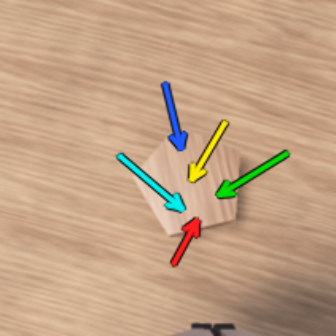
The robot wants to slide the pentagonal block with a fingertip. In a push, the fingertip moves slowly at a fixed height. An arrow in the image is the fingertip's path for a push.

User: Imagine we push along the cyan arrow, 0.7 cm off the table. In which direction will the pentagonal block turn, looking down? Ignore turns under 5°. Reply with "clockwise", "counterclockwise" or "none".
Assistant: counterclockwise
